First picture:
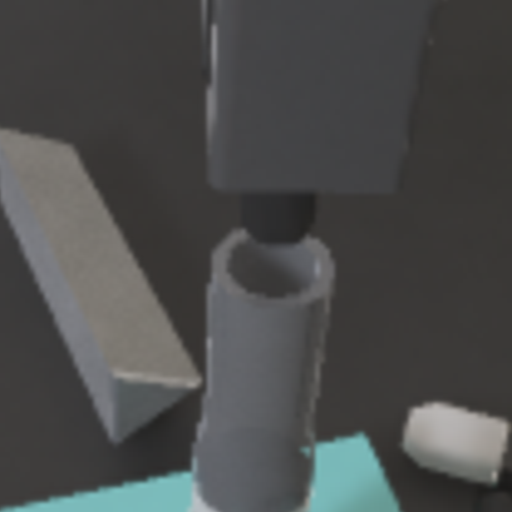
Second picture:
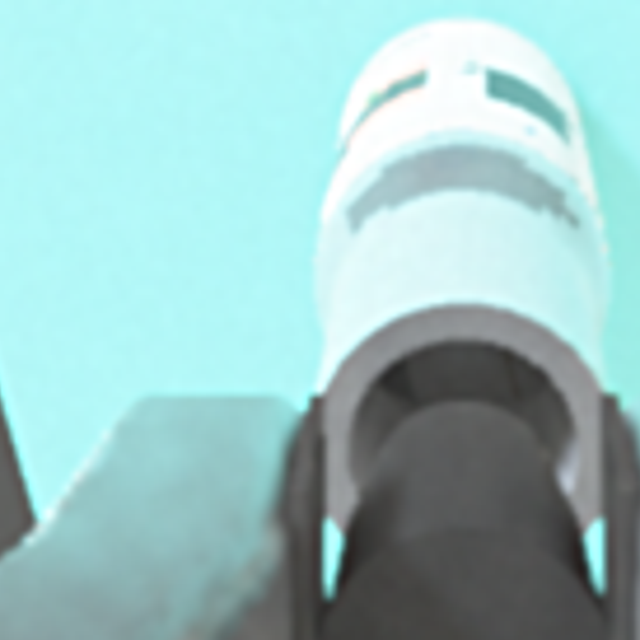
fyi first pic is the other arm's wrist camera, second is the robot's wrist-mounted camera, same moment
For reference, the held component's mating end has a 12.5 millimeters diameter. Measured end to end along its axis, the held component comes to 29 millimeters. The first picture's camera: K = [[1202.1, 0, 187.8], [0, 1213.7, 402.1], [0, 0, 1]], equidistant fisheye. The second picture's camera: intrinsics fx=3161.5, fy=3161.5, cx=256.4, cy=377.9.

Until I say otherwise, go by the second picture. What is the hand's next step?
It's lined up and straight, so guide it straight in.
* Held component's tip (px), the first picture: (276, 222)
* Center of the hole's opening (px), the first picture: (273, 265)
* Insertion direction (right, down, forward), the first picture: [-0.02, 0.65, 0.76]
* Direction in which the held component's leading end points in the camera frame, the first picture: [-0.02, 0.65, 0.76]
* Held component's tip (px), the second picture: (463, 489)
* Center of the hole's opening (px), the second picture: (462, 450)
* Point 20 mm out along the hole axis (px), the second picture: (463, 558)
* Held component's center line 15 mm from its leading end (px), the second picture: (463, 575)
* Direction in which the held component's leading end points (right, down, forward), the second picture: [0.06, -0.25, 0.97]
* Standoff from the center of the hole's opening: 7.8 mm
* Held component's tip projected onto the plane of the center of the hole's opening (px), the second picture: (462, 450)
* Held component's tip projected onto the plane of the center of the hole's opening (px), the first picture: (272, 265)
